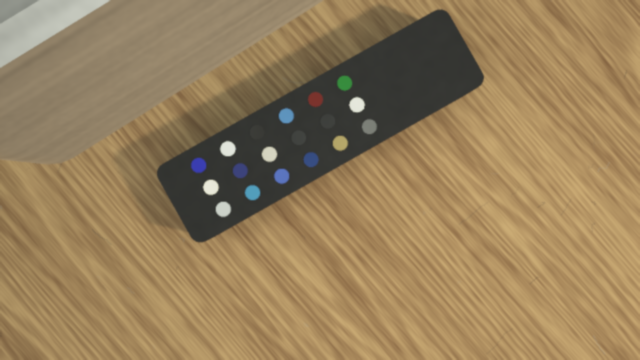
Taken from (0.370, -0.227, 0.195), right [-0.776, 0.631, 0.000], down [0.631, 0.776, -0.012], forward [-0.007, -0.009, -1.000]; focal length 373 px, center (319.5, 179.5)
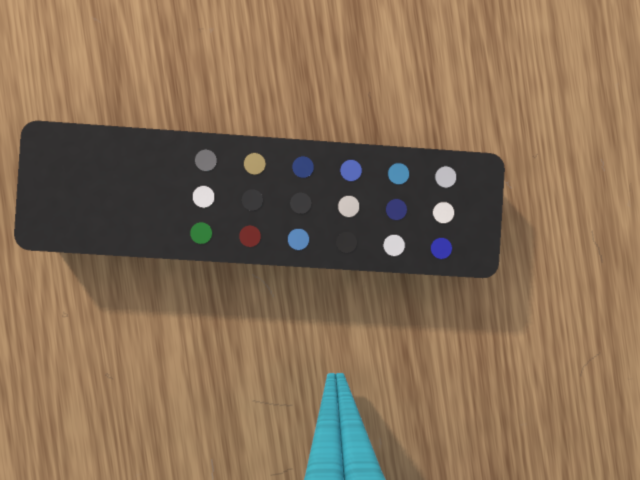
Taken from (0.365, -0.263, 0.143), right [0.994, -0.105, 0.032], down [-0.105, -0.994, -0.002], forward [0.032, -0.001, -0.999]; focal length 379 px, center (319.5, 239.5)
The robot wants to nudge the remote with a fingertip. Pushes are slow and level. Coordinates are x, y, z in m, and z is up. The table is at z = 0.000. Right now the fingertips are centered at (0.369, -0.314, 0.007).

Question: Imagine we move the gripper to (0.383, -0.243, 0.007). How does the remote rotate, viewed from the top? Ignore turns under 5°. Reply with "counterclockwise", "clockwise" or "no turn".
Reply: counterclockwise

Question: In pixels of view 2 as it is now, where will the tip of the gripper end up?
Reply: (351, 179)

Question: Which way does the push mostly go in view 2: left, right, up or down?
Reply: up

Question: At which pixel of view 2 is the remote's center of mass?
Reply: (267, 203)

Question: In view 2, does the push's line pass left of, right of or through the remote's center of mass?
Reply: Right of it
